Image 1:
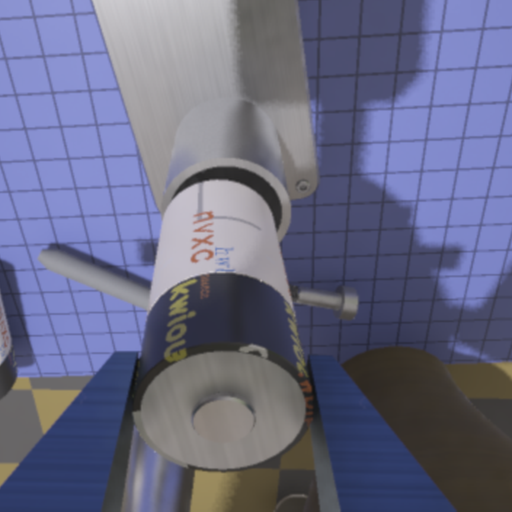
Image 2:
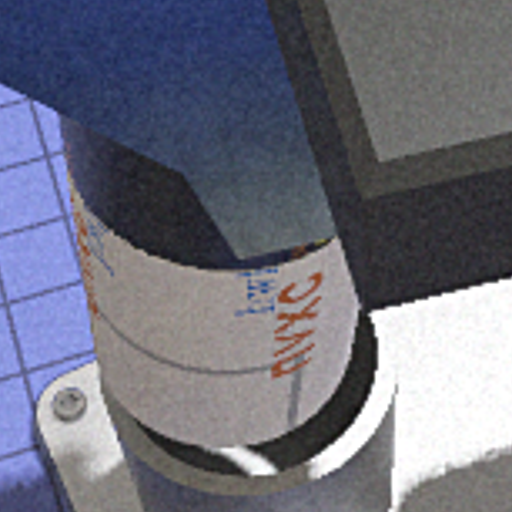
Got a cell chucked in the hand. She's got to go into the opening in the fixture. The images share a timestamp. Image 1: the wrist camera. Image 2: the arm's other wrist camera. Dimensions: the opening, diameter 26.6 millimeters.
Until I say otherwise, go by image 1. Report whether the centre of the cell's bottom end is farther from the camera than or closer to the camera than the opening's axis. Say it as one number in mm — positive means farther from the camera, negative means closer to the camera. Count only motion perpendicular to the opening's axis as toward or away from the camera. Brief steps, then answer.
Image 1: tip at [218, 229], opening at [225, 214]
Image 2: tip at [223, 328], opening at [248, 354]
Let g be the gap along the axis, d the offset away from image 1's camera, and s the offset to the right in image 1
s ≈ -1.7 mm
In image 1 it looks 3.5 mm out along the axis: 0.57 g + 0.82 d + 0.01 s = 3.5
In image 2 it looks -2.1 mm across the axis (right is positive): -1.0 d + 0.08 s = -2.1
Solving: g = 3.3 mm, d = 2.0 mm
Answer: 2.0

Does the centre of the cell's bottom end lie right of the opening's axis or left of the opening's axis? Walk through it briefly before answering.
Tip at [218, 229], opening at [225, 214]
Gap along the axis ≈ 3.3 mm
Pushed straight in, it lands at [218, 221]
Its miss has a component of 7.3 px left
Scale that way ≈ 4.24 px/mm
Offset = 7.3 / 4.24 = 1.7 mm
Answer: Left

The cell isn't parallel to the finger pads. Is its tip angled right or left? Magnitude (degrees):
2 degrees left

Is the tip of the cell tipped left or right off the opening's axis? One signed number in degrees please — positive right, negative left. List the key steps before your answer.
Tip at [218, 229]
50 mm back along its center line: [223, 414]
If it were straight, that would be at [211, 434]
The difference has a component of 11.7 px right
At about 6.94 px/mm, that's 11.7 / 6.94 = 1.7 mm
Its rear end leans asin(1.7 / 50) = 2° that way, so its tip points left
Answer: -2

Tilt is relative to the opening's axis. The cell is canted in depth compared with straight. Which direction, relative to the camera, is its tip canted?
Away from the camera
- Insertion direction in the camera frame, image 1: [0.02, -0.49, 0.87]
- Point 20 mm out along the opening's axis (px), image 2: [232, 251]
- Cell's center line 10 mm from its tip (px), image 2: [224, 279]
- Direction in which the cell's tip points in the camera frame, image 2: [-0.09, 0.48, 0.87]
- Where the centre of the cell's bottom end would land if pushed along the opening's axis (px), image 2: [226, 343]
